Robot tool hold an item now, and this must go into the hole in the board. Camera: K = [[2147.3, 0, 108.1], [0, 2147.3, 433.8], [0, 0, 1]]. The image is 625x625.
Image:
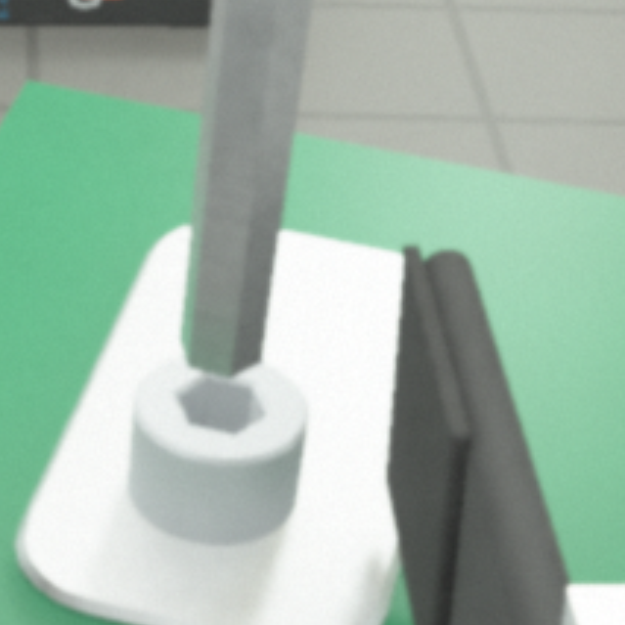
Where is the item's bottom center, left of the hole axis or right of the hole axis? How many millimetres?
1 mm left
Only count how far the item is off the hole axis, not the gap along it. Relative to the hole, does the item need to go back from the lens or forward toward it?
Back from the lens, 8 mm.
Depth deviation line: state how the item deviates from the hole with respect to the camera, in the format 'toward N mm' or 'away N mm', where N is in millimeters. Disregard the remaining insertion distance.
toward 8 mm
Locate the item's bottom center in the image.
(220, 355)
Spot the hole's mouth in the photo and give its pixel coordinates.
(221, 402)
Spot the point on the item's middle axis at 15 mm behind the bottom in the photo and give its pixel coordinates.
(241, 174)
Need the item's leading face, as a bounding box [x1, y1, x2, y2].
[178, 329, 261, 382]
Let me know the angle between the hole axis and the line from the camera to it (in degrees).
51
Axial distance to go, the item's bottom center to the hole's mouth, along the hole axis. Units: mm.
11 mm
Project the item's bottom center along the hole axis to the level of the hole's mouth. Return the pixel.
(207, 470)
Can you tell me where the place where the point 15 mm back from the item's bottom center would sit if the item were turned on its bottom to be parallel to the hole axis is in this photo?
(240, 172)
